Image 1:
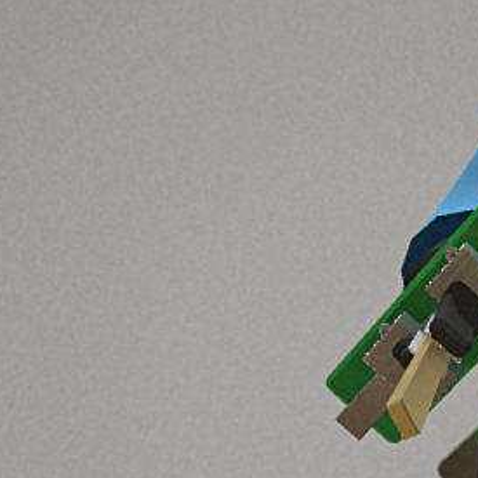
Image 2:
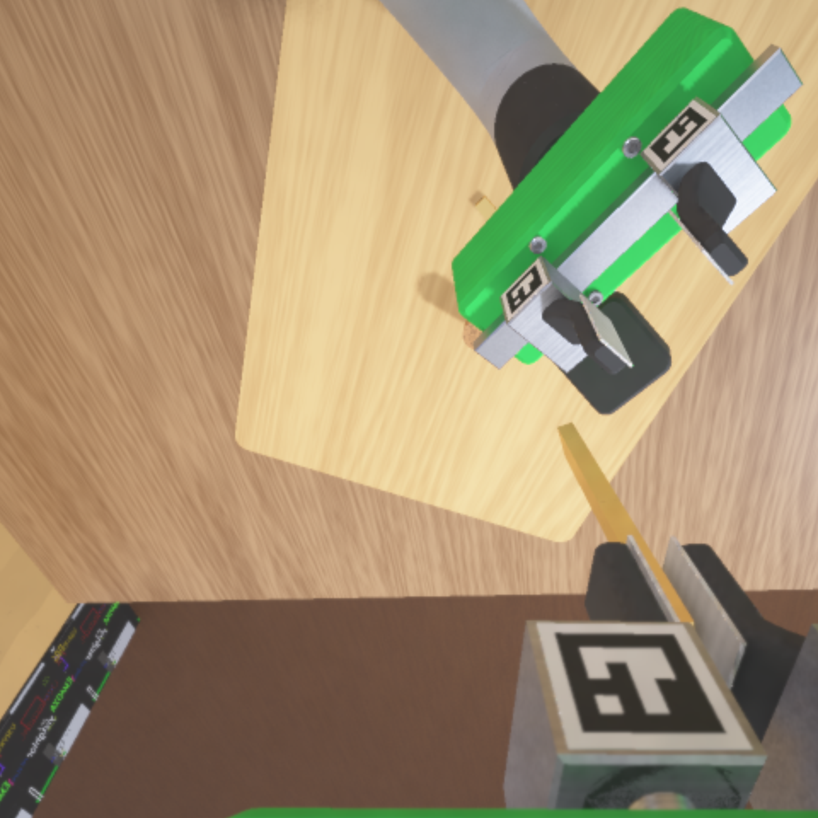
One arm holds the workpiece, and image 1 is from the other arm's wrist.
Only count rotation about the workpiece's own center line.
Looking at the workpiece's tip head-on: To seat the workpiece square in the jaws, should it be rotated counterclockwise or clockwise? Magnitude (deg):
20.6 degrees counterclockwise
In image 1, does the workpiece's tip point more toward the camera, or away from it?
Toward
